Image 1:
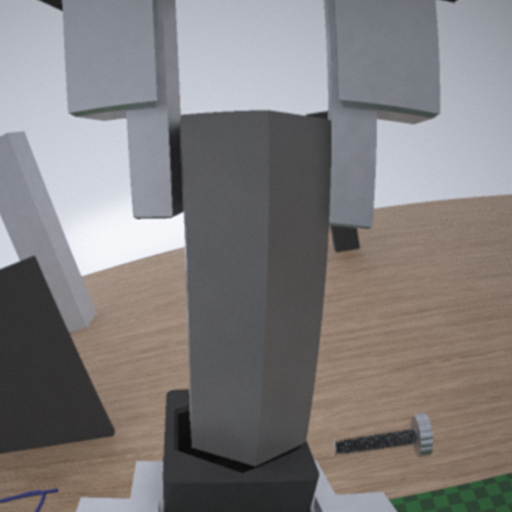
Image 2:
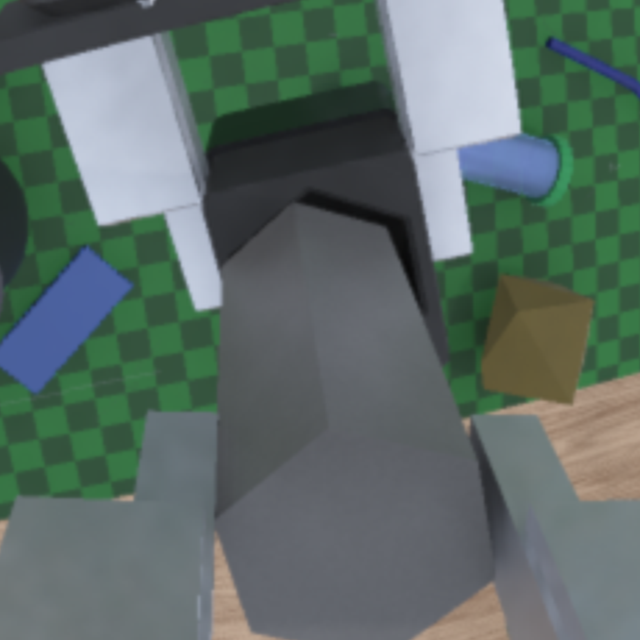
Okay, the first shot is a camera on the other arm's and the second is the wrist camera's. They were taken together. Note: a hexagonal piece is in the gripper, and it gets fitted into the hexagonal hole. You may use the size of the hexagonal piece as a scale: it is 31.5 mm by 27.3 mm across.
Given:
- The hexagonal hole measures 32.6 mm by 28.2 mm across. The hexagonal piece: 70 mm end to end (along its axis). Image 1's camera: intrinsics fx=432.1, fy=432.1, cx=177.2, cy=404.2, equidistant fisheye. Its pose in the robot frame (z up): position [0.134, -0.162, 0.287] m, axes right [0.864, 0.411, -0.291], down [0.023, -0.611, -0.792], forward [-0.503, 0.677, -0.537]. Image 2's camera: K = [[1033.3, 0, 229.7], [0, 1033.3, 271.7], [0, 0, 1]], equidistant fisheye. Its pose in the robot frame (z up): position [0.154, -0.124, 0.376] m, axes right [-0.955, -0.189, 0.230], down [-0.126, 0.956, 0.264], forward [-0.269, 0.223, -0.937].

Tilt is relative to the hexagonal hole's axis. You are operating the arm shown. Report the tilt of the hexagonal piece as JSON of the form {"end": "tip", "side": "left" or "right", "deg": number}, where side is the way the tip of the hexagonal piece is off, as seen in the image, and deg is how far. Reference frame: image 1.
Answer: {"end": "tip", "side": "right", "deg": 2}
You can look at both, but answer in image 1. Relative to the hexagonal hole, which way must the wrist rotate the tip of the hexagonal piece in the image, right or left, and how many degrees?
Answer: Left, 2 degrees
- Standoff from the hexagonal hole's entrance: 0.7 mm
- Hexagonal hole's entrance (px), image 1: (234, 428)
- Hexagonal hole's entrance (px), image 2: (330, 285)
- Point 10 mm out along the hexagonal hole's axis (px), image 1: (237, 393)
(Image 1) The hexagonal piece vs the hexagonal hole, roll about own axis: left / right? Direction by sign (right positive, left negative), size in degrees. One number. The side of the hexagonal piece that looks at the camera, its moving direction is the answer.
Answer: +1
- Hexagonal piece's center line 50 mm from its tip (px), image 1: (252, 218)
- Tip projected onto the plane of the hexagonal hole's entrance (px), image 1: (245, 427)
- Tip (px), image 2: (314, 290)
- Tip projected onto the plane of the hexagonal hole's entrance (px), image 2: (314, 288)
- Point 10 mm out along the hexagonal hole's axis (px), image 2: (333, 310)
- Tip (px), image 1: (245, 425)
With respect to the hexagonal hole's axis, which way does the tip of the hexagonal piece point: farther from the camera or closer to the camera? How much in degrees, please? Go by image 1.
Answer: 0 degrees
